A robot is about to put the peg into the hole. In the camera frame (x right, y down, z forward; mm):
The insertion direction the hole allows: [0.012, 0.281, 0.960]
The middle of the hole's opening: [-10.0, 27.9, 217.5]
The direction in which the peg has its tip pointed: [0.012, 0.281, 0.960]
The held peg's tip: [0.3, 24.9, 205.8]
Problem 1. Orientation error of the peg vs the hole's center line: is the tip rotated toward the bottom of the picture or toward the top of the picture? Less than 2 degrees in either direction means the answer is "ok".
ok
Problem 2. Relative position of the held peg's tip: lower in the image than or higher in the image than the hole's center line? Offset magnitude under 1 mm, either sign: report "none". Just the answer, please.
none
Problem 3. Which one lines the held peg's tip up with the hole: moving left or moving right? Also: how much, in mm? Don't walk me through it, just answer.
10.5 mm left
